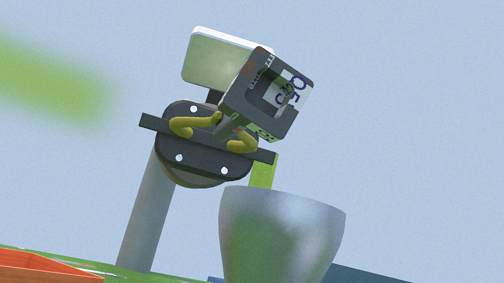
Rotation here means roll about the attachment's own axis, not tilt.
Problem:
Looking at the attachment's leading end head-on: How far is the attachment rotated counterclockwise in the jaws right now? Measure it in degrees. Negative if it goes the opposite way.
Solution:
-16
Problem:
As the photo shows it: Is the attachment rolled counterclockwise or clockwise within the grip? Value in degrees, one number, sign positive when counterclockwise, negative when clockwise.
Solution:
-16
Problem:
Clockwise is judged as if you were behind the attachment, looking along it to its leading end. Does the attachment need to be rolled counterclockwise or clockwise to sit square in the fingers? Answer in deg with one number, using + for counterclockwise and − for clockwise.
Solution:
-16
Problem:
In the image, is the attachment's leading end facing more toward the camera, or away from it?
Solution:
toward
